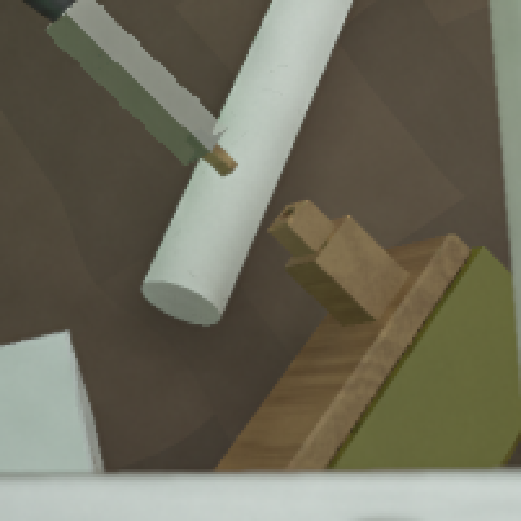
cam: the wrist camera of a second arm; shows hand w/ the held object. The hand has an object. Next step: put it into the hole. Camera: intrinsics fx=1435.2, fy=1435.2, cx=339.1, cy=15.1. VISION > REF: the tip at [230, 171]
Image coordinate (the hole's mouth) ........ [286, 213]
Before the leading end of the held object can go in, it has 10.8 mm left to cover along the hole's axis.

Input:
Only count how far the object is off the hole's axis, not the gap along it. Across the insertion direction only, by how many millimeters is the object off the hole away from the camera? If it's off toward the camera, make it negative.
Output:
+3.5 mm
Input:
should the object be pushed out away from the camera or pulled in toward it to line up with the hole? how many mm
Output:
pulled in toward the camera, 3.5 mm
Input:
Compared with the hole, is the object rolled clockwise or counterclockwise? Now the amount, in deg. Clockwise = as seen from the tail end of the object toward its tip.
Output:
Hard to tell from this view: probably between 7 degrees clockwise and 43 degrees counterclockwise. I'd look again from closer, or from another side.
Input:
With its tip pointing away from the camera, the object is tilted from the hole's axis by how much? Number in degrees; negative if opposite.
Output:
2
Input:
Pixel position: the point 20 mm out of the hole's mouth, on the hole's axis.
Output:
[198, 128]
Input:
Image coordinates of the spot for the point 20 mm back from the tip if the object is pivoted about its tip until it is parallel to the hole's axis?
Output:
[142, 85]
